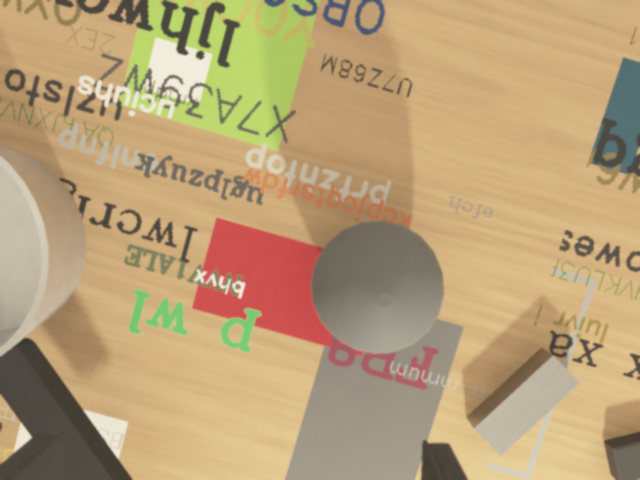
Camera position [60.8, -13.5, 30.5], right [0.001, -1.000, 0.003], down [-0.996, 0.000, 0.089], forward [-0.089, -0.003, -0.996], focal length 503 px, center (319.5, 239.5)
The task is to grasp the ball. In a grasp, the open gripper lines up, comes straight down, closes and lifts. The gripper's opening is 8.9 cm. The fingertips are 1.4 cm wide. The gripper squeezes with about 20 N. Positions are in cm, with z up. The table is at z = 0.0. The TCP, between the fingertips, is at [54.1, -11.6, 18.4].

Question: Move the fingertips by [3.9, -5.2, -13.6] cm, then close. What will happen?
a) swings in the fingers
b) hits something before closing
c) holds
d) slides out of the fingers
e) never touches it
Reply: d

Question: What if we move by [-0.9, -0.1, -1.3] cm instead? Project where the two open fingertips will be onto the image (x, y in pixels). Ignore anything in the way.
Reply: [93, 466] and [414, 473]

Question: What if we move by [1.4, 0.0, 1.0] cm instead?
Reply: [41, 421] and [430, 430]
